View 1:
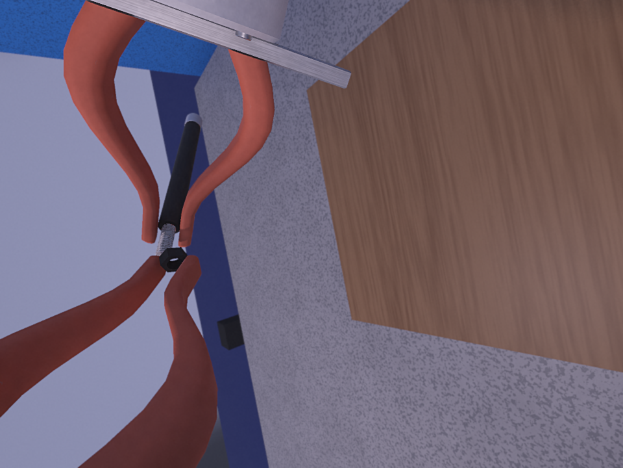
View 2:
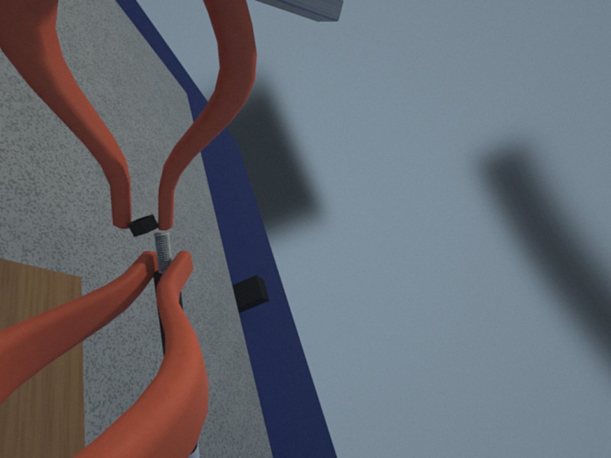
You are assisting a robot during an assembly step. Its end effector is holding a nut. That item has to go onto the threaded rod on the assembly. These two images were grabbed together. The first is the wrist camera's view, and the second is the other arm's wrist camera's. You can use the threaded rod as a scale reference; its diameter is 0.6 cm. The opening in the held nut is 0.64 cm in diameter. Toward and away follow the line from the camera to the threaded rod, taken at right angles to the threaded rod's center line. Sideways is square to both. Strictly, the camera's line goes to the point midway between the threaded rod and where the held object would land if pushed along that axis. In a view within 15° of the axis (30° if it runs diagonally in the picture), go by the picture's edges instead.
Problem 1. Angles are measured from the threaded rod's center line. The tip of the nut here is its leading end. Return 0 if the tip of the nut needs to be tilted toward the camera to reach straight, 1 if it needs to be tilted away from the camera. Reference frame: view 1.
0
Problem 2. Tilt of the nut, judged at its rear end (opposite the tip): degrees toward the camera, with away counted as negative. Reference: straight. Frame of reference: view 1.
8.1°
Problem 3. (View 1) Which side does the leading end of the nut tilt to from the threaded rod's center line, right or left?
Left
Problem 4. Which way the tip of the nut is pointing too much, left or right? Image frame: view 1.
It points too much to the left.
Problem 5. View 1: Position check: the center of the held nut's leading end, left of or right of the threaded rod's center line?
Right
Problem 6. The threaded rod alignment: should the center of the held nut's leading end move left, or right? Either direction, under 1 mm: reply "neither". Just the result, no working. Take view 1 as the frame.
Left
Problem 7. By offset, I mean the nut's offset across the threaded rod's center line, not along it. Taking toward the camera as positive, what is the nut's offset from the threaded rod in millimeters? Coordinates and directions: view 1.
3.5 mm
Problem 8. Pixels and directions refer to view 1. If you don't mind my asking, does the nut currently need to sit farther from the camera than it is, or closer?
farther
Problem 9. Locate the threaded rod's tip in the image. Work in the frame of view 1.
(162, 255)
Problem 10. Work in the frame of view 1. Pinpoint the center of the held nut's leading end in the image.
(173, 255)
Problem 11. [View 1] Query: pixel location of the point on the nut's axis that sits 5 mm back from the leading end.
(175, 263)
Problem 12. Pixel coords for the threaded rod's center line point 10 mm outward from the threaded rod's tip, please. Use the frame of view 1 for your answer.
(158, 274)
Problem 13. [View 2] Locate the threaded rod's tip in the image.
(161, 233)
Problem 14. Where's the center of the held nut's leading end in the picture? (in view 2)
(146, 231)
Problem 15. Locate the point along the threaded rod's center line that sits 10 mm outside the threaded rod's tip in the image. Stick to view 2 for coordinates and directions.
(158, 208)
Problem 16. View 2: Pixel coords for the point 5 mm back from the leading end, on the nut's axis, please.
(140, 219)
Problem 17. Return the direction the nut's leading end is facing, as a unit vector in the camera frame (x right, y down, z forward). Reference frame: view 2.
[0.28, 0.90, 0.32]
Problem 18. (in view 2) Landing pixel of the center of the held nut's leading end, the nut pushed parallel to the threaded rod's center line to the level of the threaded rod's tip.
(147, 234)
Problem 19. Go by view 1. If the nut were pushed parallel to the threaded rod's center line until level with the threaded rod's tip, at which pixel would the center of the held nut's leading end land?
(173, 252)
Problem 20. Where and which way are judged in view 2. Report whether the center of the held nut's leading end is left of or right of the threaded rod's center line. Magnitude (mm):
Left, 5.3 mm
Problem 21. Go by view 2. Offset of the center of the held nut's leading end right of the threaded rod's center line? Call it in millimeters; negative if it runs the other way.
-5.3
